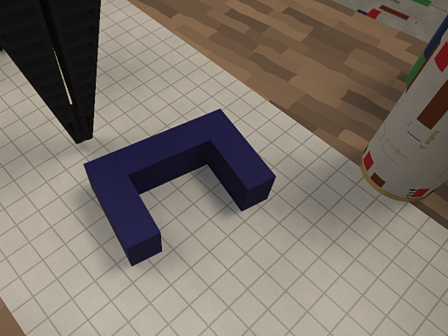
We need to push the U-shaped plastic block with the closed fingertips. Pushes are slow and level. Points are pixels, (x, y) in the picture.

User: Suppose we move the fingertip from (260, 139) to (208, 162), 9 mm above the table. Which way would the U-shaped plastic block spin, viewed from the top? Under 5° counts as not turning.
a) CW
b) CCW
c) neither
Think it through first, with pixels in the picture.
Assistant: In the picture, it goes mostly left.
The center of mass is at (174, 174).
The push's line passes through the center of mass.
Pushing left, through the center of mass, slides it with almost no turn.
Answer: c
